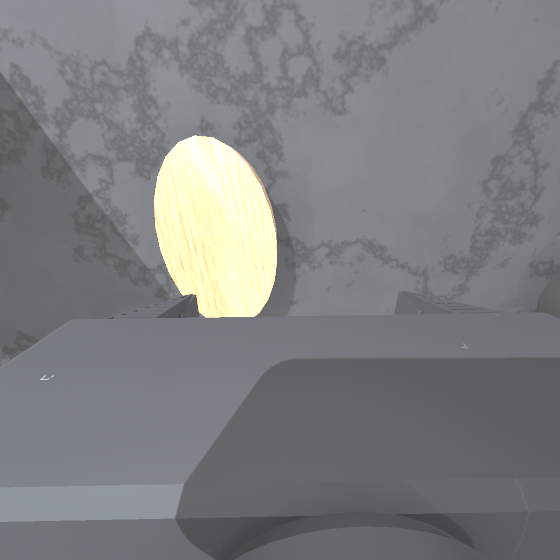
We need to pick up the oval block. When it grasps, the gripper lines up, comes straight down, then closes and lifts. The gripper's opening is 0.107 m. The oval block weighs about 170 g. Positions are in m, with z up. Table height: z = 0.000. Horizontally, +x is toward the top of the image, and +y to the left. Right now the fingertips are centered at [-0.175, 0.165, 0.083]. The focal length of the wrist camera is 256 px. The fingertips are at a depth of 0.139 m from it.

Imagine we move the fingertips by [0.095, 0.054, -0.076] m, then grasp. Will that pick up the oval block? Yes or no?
No

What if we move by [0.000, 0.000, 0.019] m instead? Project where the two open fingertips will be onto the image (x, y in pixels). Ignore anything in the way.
[186, 323] and [413, 319]

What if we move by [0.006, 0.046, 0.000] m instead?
[110, 295] and [312, 292]

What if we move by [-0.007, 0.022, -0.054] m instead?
[190, 281] and [333, 279]
